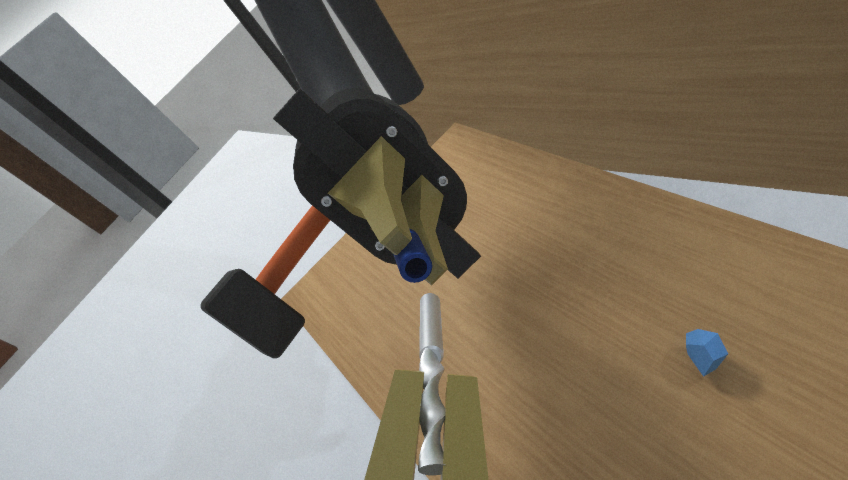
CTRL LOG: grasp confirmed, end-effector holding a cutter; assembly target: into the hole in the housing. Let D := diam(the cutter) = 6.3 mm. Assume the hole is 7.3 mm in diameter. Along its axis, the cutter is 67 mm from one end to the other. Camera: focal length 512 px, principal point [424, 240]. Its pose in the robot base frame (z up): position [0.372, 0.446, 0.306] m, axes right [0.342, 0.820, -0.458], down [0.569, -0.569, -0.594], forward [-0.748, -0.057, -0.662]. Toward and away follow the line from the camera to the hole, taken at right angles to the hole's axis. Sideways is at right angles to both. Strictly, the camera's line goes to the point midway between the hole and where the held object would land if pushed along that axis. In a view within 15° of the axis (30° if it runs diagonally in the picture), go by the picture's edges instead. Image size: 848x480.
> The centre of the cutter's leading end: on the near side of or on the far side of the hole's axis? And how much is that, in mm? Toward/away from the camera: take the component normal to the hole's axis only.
8 mm to the far side
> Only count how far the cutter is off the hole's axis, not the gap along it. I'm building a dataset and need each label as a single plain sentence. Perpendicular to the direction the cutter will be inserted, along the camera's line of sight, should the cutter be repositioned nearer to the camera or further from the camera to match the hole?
It should be repositioned nearer to the camera.
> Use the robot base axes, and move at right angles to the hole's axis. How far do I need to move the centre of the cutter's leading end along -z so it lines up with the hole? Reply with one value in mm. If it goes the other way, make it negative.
-7
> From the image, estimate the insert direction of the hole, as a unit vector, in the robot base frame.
[-0.96, 0.00, -0.28]
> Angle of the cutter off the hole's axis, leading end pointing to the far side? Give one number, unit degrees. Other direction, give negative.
5.0
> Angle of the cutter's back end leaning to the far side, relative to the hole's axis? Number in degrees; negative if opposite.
-5.0
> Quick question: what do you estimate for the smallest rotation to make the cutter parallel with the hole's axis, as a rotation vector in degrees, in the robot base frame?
[-3, 7, 9]
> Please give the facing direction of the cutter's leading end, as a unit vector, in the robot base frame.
[-0.90, 0.15, -0.40]
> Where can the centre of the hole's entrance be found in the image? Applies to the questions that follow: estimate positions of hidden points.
[416, 268]
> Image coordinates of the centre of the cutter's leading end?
[430, 301]
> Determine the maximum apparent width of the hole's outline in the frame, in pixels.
23
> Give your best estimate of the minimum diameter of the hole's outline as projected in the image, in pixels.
20
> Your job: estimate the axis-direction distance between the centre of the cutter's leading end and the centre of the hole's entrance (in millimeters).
9
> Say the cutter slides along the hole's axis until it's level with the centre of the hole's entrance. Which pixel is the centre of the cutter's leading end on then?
[424, 287]
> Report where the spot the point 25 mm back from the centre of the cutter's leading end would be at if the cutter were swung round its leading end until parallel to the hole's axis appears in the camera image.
[449, 346]
